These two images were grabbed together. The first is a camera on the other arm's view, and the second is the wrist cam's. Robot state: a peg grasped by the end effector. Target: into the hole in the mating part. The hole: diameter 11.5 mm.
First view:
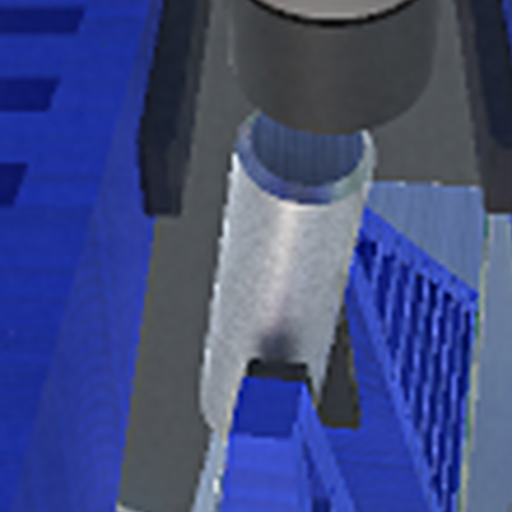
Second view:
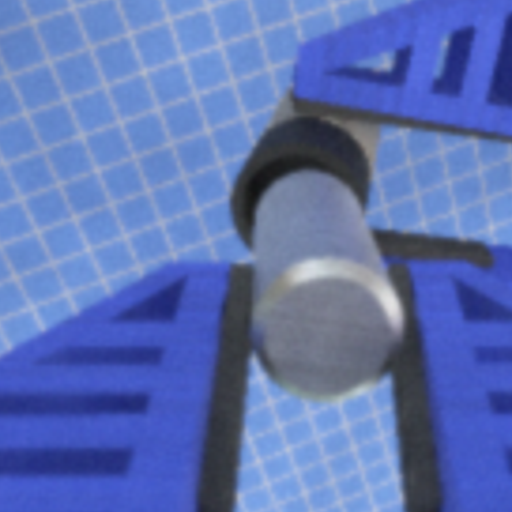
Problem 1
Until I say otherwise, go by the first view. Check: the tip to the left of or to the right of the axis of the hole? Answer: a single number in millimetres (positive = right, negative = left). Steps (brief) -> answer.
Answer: Tip at x=307, y=140, hole at x=333, y=50
Gap along the axis ≈ 7.9 mm
Pushed straight in, it lands at x=305, y=71
Its miss has a component of 27.8 px left
Scale that way ≈ 14.68 px/mm
Offset = 27.8 / 14.68 = 1.9 mm
=> -1.9

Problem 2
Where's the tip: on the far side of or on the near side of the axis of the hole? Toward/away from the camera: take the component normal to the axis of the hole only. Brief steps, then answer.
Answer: The first view: tip at x=307, y=140, hole at x=333, y=50
The second view: tip at x=308, y=222, hole at x=297, y=209
Let g be the gap along the axis, d the offset away from the first view's camera, and s the offset to the right in the first view
s ≈ -1.9 mm
In the first view it looks 6.4 mm out along the axis: 0.63 g - 0.77 d - 0.01 s = 6.4
In the second view it looks 1.4 mm across the axis (right is positive): -0.99 d + 0.15 s = 1.4
Solving: g = 8.0 mm, d = -1.7 mm
=> Near side

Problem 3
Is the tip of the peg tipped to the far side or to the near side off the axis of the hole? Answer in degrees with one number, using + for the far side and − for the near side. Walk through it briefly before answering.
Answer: Tip at x=307, y=140
20 mm back along its center line: x=274, y=311
If it were straight, that would be at x=310, y=284
The difference has a component of 28.3 px to the near side
At about 11.36 px/mm, that's 28.3 / 11.36 = 2.5 mm
Its tail end leans asin(2.5 / 20) = 7° that way, so its tip points to the far side
=> 7

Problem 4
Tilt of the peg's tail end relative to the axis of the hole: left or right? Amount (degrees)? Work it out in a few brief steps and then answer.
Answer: Tip at x=307, y=140
20 mm back along its center line: x=274, y=311
If it were straight, that would be at x=310, y=284
The difference has a component of 35.6 px left
At about 12.3 px/mm, that's 35.6 / 12.3 = 2.9 mm
Its tail end leans asin(2.9 / 20) = 8° that way, so its tip points right
=> Left, 8°
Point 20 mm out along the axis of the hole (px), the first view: x=333, y=212
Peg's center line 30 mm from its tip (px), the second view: x=326, y=324
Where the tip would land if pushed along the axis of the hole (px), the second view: x=317, y=195

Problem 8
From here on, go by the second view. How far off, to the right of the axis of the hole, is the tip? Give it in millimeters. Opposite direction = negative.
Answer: 1.5

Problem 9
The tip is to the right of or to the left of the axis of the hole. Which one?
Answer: Right
